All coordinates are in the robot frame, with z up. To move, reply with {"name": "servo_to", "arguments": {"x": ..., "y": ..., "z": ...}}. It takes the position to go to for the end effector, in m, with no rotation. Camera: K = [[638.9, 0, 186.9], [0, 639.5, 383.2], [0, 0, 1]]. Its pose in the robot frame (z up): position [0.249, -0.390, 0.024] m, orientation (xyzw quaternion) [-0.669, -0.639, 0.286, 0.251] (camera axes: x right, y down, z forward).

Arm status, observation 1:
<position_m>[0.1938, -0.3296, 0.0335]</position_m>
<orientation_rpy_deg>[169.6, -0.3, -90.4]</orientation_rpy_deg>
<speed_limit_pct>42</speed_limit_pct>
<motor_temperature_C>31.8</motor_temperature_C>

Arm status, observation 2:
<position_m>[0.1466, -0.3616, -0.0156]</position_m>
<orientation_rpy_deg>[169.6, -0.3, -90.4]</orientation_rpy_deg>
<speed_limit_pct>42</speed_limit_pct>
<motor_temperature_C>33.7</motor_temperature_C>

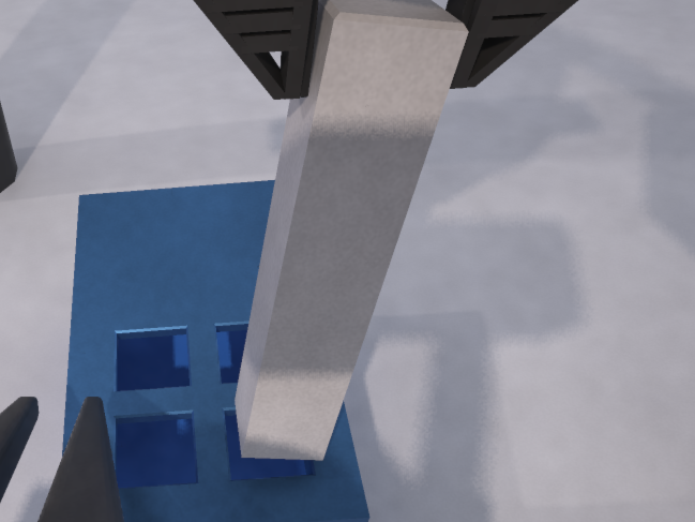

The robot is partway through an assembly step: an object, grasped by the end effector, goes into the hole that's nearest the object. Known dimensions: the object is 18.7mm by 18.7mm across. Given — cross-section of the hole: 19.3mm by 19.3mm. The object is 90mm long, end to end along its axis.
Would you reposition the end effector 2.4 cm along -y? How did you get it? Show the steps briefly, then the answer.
Now at [0.1466, -0.3616, -0.0156]
Move by [0.0000, -0.0240, 0.0000]
x: 0.1466 + 0.0000 = 0.1466
y: -0.3616 - 0.0240 = -0.3856
z: -0.0156 + 0.0000 = -0.0156
Answer: {"name": "servo_to", "arguments": {"x": 0.1466, "y": -0.3856, "z": -0.0156}}
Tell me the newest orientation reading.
[169.6, -0.3, -90.4]
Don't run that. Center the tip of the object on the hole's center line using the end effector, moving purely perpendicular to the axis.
{"name": "servo_to", "arguments": {"x": 0.1465, "y": -0.3636, "z": -0.0156}}
